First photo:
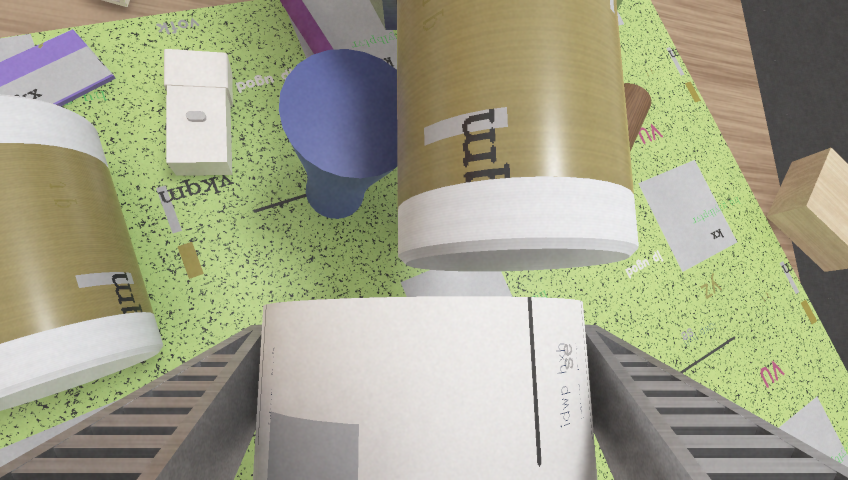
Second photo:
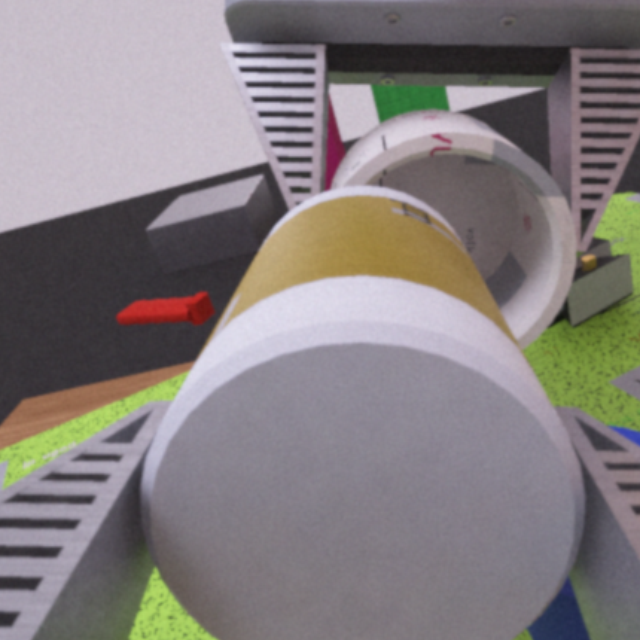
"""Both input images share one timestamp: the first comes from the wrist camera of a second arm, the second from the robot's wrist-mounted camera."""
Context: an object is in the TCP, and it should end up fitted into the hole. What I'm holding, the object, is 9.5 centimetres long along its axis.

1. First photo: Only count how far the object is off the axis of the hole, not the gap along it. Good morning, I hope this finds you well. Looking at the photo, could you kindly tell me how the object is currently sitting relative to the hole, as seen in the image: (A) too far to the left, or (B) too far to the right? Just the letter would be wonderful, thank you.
B

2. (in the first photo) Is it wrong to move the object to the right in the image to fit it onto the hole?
Yes

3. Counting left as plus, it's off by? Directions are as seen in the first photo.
-23.0 mm

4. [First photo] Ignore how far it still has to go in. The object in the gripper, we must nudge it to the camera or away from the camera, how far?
To the camera, 7.9 mm.

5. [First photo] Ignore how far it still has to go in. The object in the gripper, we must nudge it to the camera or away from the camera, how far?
To the camera, 7.9 mm.

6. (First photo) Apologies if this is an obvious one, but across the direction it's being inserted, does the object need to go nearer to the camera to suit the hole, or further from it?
nearer

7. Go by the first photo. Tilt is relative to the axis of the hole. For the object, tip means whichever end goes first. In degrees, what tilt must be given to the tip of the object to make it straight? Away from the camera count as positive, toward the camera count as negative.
-2°

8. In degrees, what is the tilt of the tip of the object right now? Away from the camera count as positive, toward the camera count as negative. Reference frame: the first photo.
+2°
